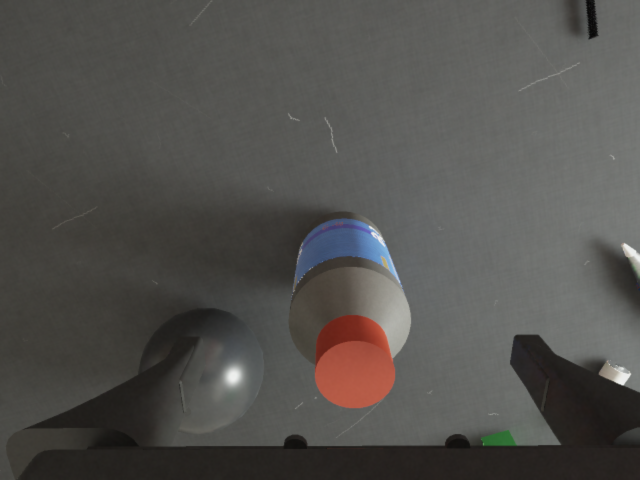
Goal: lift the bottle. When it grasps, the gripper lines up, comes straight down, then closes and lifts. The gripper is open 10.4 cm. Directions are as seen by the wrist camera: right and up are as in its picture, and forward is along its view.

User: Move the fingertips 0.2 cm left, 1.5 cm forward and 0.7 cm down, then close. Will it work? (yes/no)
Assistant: yes
